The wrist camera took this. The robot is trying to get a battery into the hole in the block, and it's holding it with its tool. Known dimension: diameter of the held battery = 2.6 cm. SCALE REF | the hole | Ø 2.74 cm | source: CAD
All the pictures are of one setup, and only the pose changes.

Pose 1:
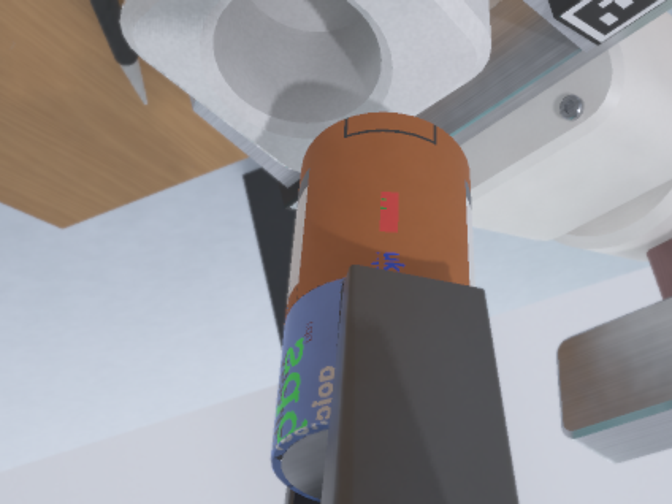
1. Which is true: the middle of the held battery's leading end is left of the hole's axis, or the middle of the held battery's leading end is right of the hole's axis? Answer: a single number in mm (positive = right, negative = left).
15
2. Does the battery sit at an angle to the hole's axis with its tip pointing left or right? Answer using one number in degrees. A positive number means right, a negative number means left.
-0.2
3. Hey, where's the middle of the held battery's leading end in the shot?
(386, 177)
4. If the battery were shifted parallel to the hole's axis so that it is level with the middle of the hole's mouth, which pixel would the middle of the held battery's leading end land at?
(389, 88)

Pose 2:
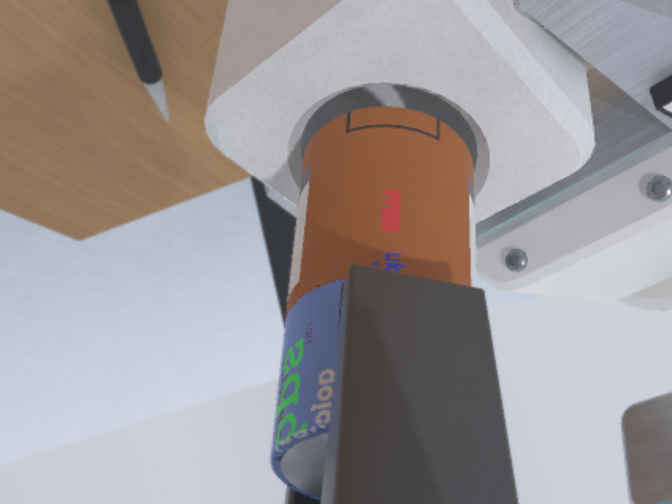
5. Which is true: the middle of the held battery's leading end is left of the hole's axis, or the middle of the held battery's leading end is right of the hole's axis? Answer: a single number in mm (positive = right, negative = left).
0
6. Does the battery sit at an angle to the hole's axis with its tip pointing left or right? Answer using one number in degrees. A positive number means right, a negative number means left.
0.0
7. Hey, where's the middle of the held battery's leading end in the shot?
(388, 171)
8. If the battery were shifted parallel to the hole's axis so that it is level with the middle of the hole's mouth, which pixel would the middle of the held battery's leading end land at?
(389, 164)

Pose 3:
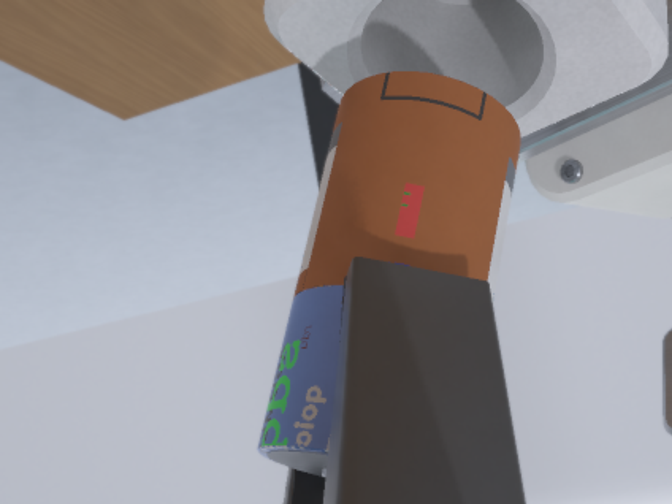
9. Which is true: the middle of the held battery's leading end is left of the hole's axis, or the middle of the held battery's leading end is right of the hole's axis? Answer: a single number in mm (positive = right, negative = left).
-2
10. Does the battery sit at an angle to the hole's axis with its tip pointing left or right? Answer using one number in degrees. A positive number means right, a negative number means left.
5.1
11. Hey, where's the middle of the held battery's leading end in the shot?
(430, 127)
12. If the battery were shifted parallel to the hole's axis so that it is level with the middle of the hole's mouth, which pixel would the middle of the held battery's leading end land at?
(437, 57)

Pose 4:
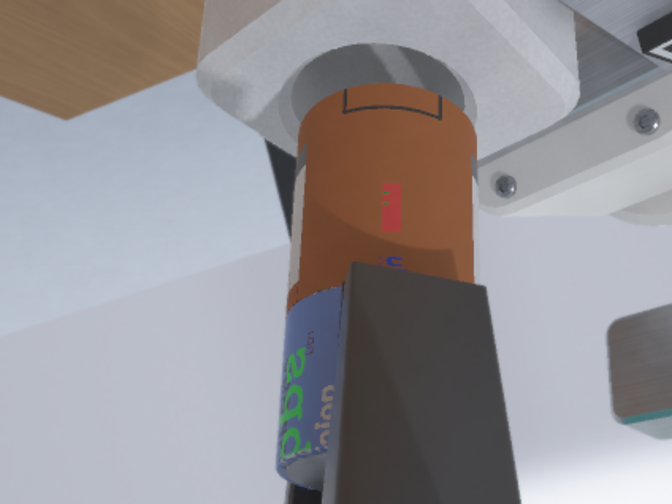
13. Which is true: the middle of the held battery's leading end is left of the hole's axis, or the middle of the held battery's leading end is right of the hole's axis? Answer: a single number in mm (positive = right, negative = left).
2
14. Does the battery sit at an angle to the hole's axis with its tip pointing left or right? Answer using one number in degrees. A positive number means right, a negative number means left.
0.0
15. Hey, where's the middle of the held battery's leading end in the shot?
(388, 142)
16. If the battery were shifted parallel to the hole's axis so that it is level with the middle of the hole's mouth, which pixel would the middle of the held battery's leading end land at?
(389, 89)

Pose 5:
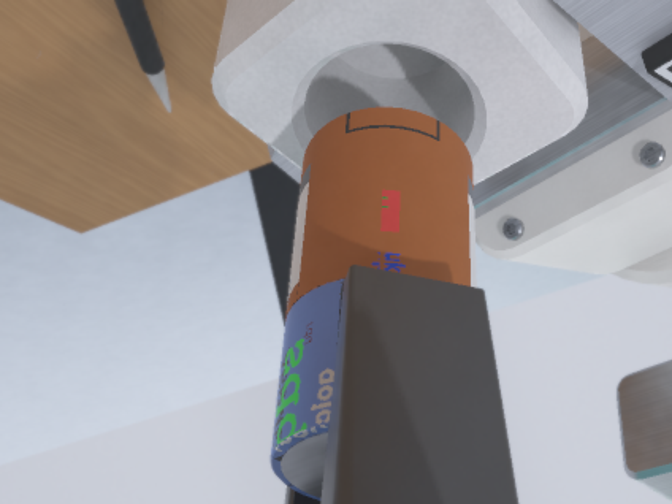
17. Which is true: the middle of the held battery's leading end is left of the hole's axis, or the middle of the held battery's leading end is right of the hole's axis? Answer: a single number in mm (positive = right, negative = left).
0
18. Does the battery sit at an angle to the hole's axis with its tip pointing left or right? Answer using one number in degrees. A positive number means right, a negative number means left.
-0.1
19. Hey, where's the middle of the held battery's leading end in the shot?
(388, 171)
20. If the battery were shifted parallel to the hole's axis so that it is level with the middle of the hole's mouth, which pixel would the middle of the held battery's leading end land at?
(390, 124)
